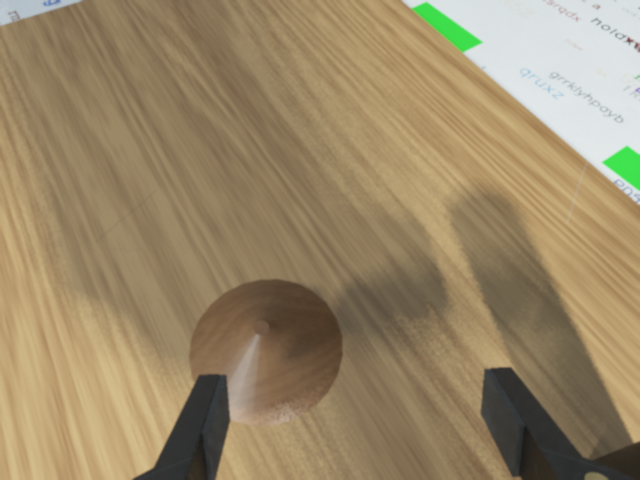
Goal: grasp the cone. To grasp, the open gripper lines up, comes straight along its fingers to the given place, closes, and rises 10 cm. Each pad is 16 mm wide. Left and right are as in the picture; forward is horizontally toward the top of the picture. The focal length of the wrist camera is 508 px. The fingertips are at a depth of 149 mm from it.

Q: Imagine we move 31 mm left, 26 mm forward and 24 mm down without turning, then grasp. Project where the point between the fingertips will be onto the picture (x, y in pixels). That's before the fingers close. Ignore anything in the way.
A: (263, 342)

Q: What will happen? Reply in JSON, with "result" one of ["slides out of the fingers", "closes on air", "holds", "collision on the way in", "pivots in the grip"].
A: {"result": "slides out of the fingers"}

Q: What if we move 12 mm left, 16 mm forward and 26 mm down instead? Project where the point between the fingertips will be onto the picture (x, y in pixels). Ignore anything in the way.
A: (317, 371)

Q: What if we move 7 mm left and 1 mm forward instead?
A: (332, 389)
